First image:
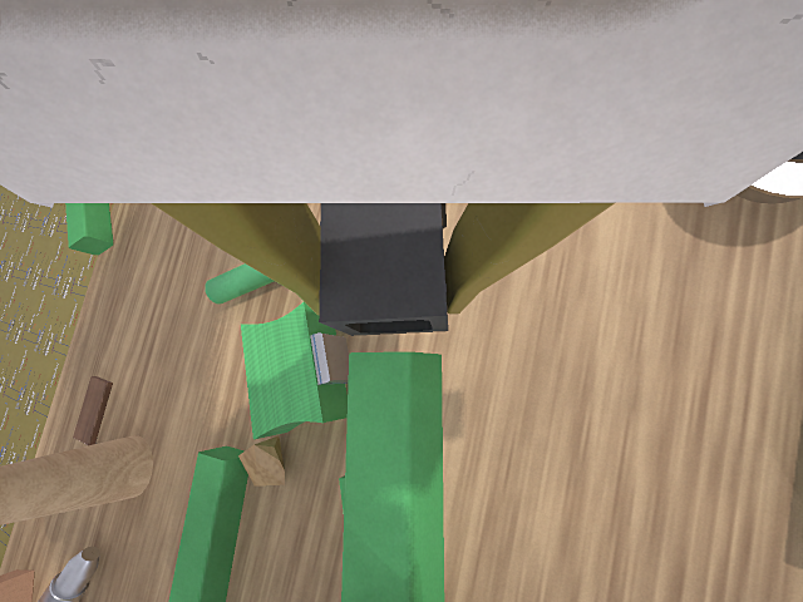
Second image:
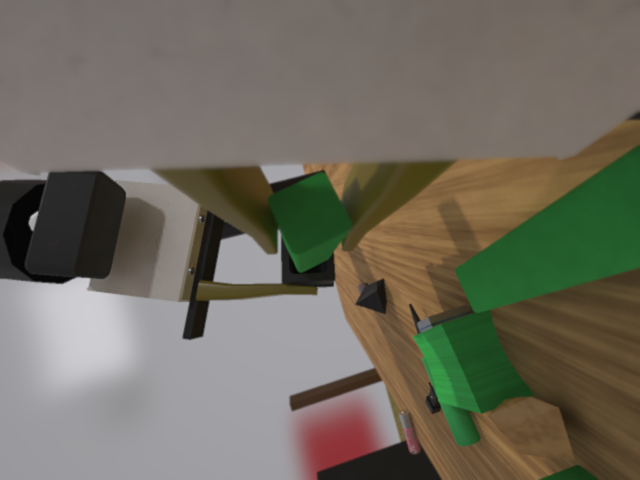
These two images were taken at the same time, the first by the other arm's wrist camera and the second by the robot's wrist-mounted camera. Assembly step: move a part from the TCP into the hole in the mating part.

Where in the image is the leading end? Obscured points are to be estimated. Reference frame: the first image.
(396, 353)
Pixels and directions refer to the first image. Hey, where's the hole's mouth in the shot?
(391, 327)
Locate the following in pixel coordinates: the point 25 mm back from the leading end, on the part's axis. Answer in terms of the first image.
(395, 445)
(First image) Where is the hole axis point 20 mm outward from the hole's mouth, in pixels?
(393, 398)
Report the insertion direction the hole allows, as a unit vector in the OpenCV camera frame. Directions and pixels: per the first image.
[-0.03, -0.98, 0.21]
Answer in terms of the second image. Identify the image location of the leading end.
(307, 250)
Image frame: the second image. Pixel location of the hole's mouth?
(307, 254)
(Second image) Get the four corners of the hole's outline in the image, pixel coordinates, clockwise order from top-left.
(288, 236), (325, 235), (327, 272), (289, 274)
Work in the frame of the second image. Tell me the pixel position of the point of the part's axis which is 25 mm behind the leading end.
(307, 244)
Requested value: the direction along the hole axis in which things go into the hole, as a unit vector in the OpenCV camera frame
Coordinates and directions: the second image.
[-0.03, 0.21, 0.98]
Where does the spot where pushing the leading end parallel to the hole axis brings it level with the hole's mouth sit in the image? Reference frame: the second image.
(307, 252)
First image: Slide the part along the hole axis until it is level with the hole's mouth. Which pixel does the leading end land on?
(395, 327)
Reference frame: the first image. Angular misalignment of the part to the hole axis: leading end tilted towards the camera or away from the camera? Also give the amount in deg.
2° towards
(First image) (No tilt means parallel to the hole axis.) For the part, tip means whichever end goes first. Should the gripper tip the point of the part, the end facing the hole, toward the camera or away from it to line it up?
Away from it
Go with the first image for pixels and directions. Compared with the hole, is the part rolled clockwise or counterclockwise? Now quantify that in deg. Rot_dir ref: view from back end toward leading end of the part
24° counterclockwise
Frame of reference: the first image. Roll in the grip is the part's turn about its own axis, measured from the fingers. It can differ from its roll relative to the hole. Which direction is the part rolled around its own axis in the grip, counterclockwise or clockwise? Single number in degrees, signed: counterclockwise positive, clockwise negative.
24
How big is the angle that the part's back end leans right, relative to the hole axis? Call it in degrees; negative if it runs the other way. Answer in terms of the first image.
-2
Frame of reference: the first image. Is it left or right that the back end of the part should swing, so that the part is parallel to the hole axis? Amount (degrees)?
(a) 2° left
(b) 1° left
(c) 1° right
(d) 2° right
d
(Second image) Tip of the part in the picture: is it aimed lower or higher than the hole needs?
higher
